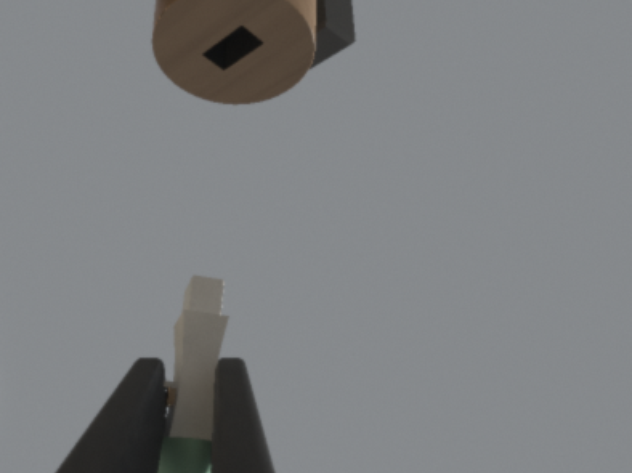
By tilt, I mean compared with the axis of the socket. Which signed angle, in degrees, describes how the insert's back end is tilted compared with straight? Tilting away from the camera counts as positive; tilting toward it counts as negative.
+6°

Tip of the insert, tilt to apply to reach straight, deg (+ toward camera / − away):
-6°

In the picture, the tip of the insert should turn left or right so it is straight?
left

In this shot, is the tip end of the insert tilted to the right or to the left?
It's tilted to the right.

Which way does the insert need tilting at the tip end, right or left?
Left

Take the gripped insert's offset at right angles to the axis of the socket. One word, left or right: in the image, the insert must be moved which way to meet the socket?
right

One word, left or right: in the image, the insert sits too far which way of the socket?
left

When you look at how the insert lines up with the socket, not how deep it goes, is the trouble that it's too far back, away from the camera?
Yes

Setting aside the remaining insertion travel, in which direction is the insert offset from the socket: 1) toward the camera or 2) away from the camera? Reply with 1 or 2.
2
